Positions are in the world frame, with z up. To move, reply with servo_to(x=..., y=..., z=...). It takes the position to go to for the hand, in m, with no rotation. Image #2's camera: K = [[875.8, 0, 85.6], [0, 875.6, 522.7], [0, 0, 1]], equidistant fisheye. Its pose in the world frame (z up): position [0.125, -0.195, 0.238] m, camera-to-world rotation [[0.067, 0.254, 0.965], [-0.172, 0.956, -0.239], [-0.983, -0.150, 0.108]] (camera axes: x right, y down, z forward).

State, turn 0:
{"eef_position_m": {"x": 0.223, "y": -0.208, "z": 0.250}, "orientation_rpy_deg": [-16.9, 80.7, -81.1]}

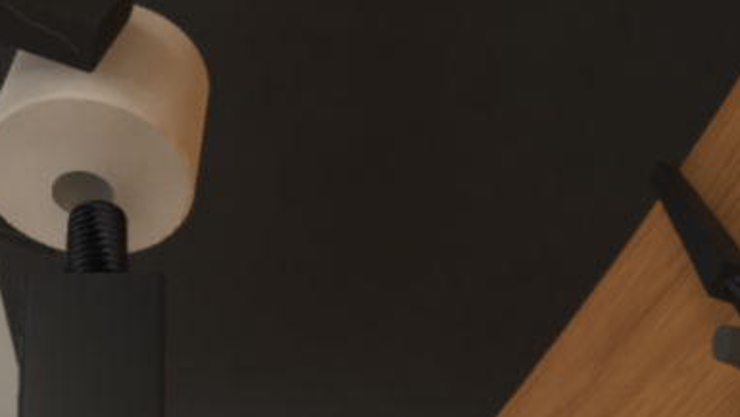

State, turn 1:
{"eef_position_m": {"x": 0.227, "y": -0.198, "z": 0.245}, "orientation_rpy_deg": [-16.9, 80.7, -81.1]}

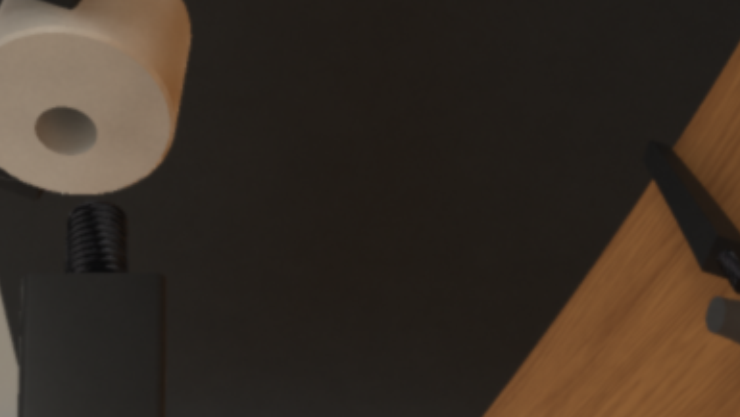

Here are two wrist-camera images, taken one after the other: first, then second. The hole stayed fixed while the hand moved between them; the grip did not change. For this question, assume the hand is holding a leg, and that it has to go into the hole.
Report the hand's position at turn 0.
{"x": 0.223, "y": -0.208, "z": 0.250}

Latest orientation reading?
[-16.9, 80.7, -81.1]
